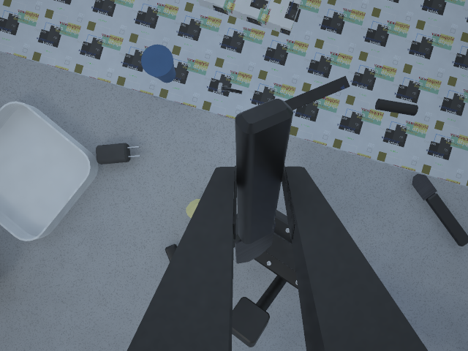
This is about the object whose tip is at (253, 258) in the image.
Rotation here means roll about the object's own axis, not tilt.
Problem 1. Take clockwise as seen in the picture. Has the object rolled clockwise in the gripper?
no
